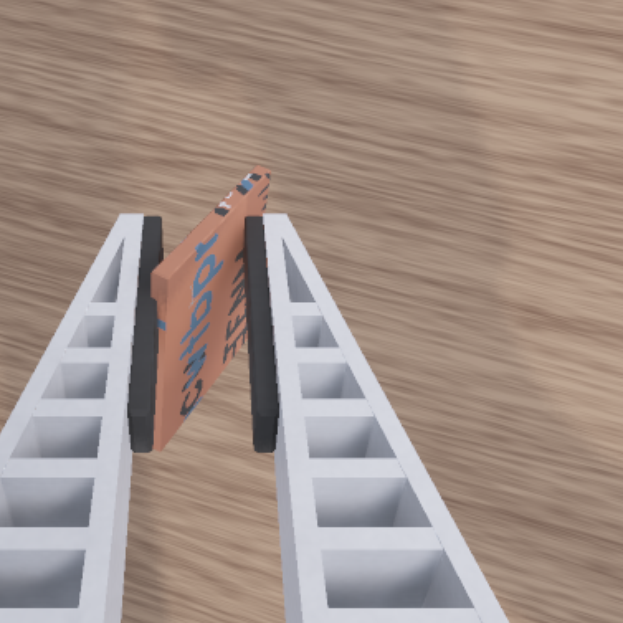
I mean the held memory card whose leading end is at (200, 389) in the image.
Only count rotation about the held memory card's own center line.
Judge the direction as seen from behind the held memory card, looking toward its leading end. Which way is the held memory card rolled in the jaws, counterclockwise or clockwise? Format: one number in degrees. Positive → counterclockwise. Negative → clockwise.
-31

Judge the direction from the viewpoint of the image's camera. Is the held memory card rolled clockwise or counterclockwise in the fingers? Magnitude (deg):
Clockwise, 31 deg
